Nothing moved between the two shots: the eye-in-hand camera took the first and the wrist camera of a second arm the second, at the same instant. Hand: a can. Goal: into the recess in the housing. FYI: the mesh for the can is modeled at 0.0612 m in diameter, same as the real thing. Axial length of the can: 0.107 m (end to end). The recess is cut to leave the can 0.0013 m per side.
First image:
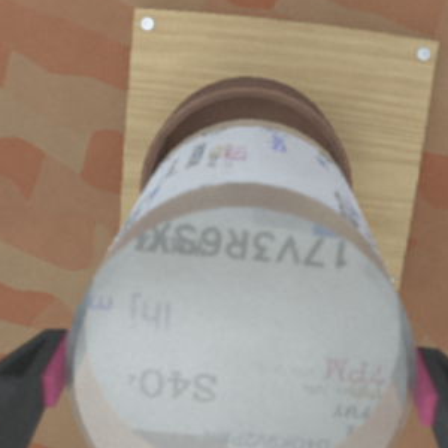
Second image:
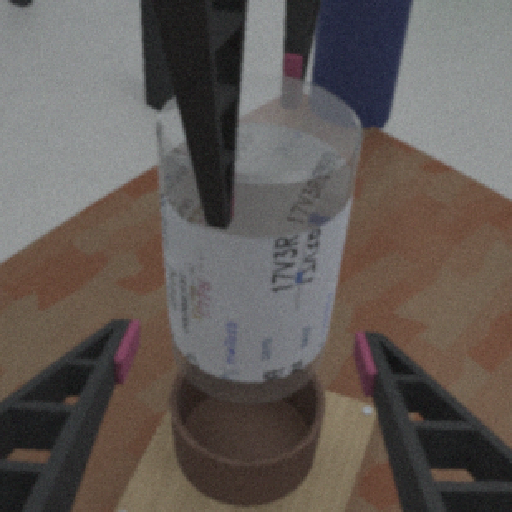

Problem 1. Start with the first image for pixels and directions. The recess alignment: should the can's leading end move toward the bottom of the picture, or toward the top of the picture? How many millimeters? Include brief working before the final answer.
Leading end at (248, 223), recess at (246, 192)
Gap along the axis ≈ 38.9 mm
Pushed straight in, it lands at (249, 194)
Its miss has a component of 1.7 px toward the bottom of the picture
Scale that way ≈ 2.92 px/mm
Offset = 1.7 / 2.92 = 0.6 mm
Final answer: 0.6 mm up
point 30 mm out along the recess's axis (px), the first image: (244, 214)
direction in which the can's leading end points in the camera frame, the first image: [-0.02, -0.46, 0.89]
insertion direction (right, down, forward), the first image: [-0.03, -0.46, 0.89]
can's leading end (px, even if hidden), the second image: (248, 344)
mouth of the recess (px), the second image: (247, 397)
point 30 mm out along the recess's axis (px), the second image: (249, 356)
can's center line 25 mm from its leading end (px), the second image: (250, 302)
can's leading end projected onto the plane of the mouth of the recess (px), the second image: (245, 398)
